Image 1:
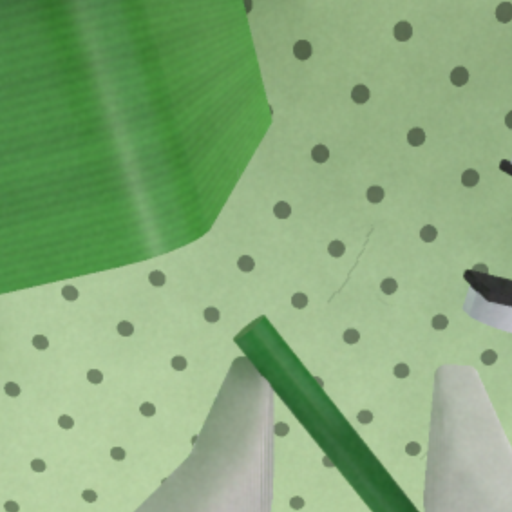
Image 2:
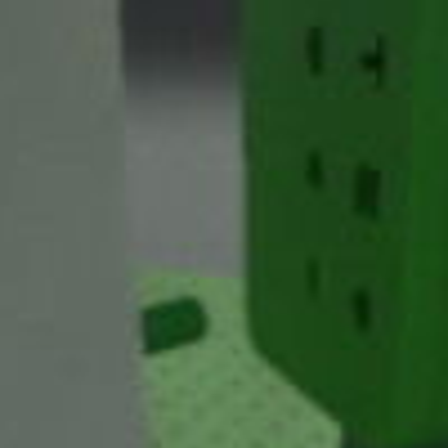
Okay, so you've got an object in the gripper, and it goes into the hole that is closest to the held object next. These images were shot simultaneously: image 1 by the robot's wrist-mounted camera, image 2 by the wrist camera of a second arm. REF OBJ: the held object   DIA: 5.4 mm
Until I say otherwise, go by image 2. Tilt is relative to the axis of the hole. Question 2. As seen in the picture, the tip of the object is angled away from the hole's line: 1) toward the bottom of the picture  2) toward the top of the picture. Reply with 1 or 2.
2

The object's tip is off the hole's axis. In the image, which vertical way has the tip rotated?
Up

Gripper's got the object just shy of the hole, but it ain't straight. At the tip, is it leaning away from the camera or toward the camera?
Away

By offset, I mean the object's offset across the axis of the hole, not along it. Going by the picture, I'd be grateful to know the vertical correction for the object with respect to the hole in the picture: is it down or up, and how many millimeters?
Down, 1.8 mm

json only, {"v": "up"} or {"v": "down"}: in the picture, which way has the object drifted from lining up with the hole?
{"v": "up"}

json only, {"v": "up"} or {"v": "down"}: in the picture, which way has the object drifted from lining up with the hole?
{"v": "up"}

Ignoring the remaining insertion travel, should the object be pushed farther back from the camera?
Yes.
